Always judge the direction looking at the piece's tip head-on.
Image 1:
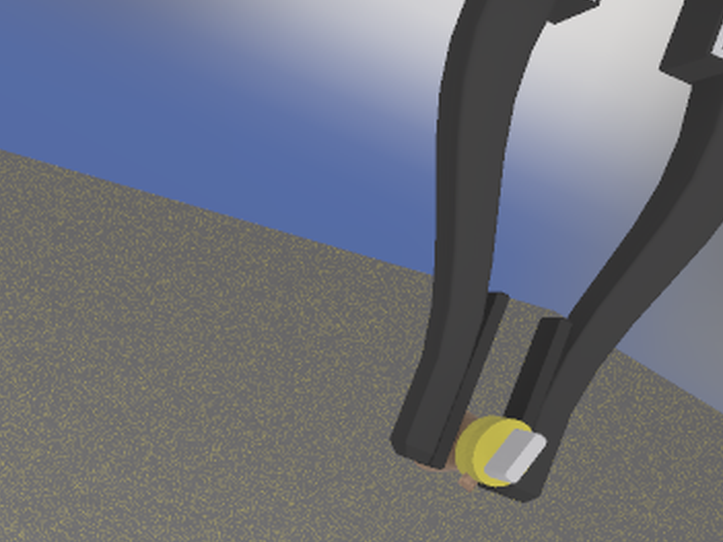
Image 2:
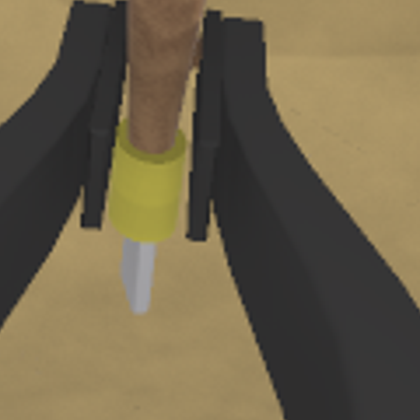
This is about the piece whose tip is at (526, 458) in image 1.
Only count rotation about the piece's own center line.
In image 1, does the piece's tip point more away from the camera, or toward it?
Toward
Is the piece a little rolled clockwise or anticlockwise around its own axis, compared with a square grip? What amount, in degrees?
Clockwise, 17°
